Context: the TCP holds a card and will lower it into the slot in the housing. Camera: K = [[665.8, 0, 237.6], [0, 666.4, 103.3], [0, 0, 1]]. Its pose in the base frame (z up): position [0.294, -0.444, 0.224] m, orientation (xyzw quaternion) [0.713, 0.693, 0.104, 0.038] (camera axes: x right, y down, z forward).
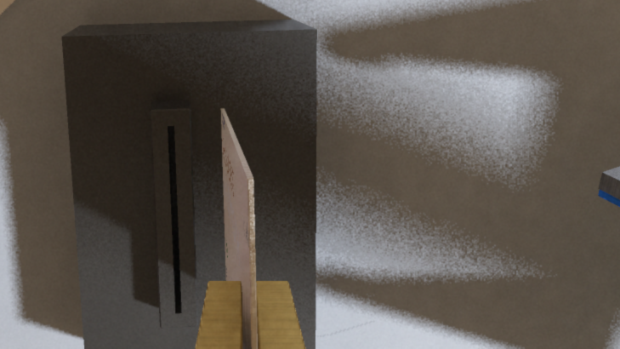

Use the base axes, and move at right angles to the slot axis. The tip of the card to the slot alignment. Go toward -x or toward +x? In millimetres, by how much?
+x, 5.2 mm

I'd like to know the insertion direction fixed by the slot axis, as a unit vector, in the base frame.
[0.00, 0.00, -1.00]

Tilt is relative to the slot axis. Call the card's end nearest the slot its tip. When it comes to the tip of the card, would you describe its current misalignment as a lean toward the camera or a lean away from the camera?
Away
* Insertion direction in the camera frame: [-0.09, -0.20, 0.98]

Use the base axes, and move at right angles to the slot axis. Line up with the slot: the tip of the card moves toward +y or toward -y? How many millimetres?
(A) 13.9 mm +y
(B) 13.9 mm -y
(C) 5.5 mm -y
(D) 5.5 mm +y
B
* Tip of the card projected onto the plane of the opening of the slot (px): (224, 202)
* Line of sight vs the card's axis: 15°
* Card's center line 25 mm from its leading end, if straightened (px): (233, 244)
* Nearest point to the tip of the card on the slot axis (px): (174, 228)
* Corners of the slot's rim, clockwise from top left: (167, 127), (174, 127), (181, 311), (175, 312)

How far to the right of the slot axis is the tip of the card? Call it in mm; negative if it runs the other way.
14.2

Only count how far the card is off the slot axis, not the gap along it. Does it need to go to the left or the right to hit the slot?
left
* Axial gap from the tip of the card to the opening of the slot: 4.1 mm
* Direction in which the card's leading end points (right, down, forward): [-0.07, -0.11, 0.99]

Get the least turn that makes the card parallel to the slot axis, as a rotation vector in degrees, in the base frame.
[-1, 5, 0]

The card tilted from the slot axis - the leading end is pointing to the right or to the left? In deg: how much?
Right, 1°
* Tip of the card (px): (225, 207)

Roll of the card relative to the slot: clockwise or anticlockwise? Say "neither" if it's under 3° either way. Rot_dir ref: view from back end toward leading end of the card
neither

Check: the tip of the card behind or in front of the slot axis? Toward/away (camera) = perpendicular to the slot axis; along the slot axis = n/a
In front

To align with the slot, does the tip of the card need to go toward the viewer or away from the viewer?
Away
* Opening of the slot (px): (174, 222)
